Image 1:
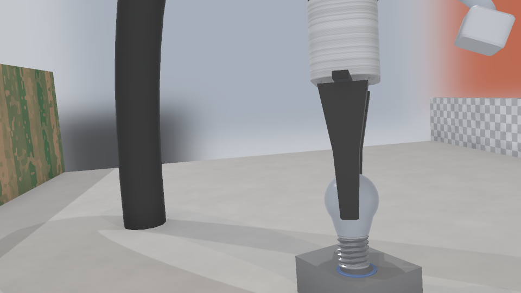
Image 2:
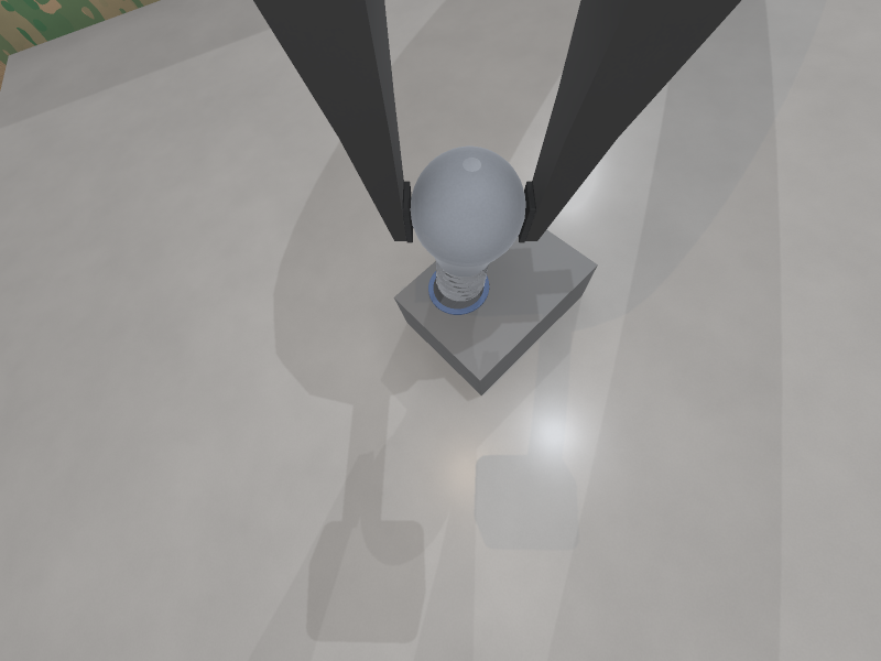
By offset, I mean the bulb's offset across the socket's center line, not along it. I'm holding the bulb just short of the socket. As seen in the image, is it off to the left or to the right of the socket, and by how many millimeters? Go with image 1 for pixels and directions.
To the left, 2.0 mm
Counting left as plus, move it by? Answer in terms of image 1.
-2.0 mm
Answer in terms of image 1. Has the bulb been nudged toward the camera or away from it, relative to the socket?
Away from it
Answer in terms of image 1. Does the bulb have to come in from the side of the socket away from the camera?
Yes
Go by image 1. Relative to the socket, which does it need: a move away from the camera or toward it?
toward
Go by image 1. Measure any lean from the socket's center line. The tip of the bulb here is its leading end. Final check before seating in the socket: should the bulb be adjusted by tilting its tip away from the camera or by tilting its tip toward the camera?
It should be adjusted by tilting its tip 7.1° away from the camera.
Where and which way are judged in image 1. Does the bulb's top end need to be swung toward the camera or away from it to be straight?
The top end needs to be swung toward the camera.
